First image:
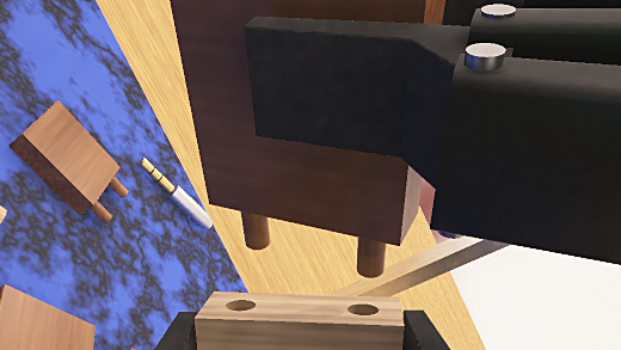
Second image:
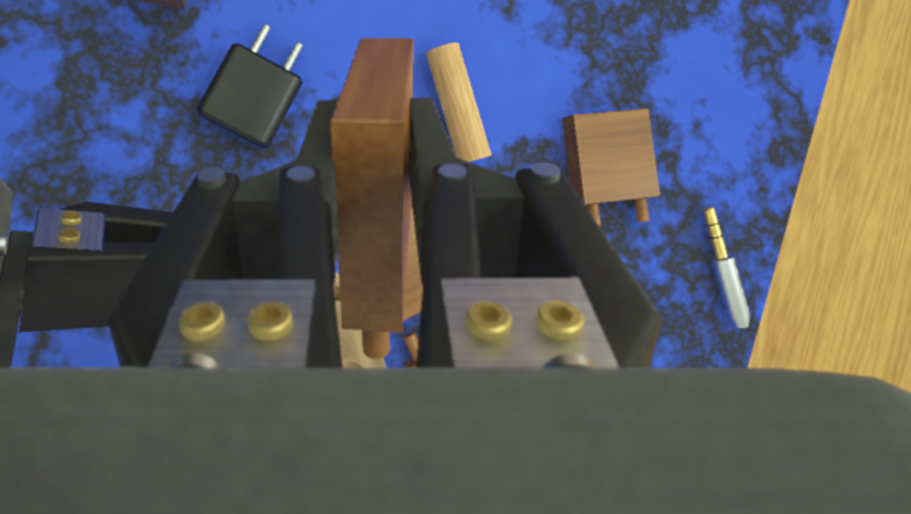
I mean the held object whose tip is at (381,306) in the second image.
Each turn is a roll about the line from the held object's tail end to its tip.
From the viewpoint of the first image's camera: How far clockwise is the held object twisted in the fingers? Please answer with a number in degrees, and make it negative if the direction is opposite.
6
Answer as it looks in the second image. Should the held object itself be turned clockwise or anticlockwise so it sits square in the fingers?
Anticlockwise
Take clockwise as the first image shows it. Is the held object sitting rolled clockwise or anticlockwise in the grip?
Clockwise
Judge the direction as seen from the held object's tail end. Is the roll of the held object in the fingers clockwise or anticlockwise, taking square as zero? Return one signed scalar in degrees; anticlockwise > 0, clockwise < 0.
-6
